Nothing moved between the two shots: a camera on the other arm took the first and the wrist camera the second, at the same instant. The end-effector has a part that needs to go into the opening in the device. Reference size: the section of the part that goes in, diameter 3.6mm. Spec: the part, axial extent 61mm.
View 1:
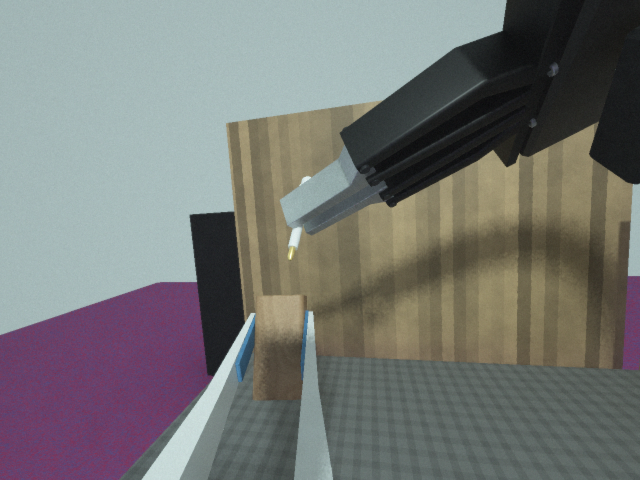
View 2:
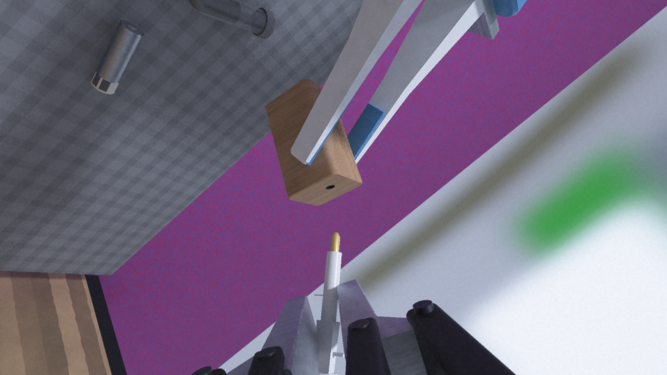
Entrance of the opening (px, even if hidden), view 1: (286, 295)
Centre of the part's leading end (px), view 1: (289, 260)
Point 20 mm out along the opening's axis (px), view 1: (286, 258)
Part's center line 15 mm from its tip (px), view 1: (295, 237)
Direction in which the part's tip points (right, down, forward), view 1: [-0.16, 0.84, -0.52]
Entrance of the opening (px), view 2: (330, 187)
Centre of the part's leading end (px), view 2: (336, 232)
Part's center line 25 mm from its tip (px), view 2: (330, 298)
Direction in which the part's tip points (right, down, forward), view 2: [0.09, -0.94, 0.34]
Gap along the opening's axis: 20 mm
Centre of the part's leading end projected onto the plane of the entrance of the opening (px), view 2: (323, 189)
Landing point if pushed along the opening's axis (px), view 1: (289, 295)

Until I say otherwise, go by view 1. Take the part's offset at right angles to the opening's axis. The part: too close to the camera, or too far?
Too far

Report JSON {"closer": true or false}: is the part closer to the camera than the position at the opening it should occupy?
{"closer": false}

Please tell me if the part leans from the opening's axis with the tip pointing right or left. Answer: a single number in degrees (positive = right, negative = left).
-12.4

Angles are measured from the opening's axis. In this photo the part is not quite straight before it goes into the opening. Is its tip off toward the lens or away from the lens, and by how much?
Toward the lens, 16.9°

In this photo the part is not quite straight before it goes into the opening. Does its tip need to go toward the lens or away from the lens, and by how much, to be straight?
Away from the lens, 16.9°
